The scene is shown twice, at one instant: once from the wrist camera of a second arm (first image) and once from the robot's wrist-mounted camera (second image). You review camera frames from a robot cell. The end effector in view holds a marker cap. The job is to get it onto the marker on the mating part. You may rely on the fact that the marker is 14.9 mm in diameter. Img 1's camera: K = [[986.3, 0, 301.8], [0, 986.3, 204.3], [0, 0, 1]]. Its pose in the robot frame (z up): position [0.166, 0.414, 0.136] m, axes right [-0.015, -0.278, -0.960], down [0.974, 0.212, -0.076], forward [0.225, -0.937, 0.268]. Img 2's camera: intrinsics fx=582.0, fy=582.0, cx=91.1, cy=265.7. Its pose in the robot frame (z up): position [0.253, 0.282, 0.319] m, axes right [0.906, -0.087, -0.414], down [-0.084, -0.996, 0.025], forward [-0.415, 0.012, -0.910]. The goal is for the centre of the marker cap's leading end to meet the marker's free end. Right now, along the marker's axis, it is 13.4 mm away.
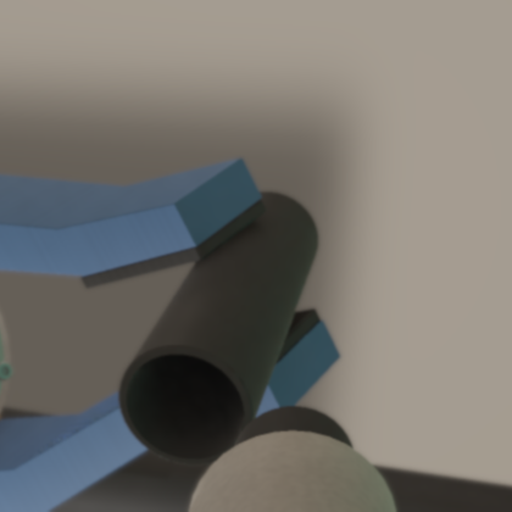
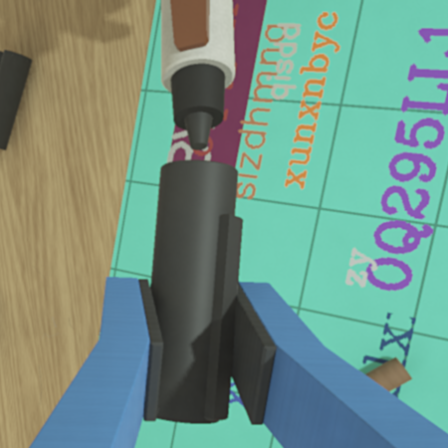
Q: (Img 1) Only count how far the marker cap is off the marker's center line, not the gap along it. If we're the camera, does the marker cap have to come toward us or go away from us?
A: toward us
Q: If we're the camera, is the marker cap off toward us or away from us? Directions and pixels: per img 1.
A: away from us
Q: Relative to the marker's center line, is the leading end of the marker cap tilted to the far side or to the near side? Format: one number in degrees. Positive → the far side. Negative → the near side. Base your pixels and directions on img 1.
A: 9
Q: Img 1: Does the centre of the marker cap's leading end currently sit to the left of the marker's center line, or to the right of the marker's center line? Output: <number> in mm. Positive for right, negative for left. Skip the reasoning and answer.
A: -14
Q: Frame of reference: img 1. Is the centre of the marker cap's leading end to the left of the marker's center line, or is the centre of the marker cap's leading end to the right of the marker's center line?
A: Left
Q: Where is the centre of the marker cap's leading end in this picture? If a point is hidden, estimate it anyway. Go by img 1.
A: (184, 407)
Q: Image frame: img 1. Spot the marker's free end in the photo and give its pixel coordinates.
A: (294, 429)
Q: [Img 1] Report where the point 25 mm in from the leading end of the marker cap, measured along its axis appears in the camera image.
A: (229, 319)
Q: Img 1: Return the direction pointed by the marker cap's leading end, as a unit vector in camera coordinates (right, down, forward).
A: [-0.16, 0.35, -0.92]
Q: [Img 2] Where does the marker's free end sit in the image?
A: (198, 146)
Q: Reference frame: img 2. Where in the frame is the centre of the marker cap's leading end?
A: (199, 169)
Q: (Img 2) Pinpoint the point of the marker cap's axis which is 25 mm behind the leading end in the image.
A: (190, 274)
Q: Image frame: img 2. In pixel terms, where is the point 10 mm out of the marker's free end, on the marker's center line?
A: (199, 181)
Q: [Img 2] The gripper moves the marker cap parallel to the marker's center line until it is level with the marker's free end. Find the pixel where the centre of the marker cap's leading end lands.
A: (198, 118)
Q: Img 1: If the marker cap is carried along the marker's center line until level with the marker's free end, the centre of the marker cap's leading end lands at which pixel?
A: (171, 456)
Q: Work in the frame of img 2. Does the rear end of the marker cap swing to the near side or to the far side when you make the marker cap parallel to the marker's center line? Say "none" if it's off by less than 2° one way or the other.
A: Near side
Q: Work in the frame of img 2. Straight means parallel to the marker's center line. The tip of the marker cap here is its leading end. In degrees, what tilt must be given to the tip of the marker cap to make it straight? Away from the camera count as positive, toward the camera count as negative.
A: +11°
